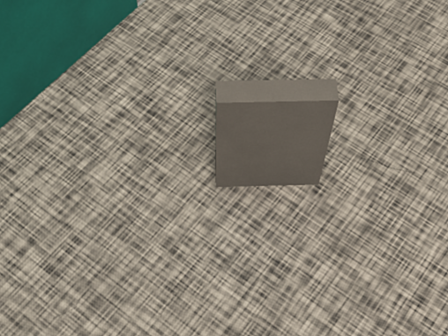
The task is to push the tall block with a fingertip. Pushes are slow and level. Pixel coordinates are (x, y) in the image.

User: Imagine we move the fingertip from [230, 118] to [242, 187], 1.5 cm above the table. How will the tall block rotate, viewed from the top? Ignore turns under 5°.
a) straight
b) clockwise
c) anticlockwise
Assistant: c
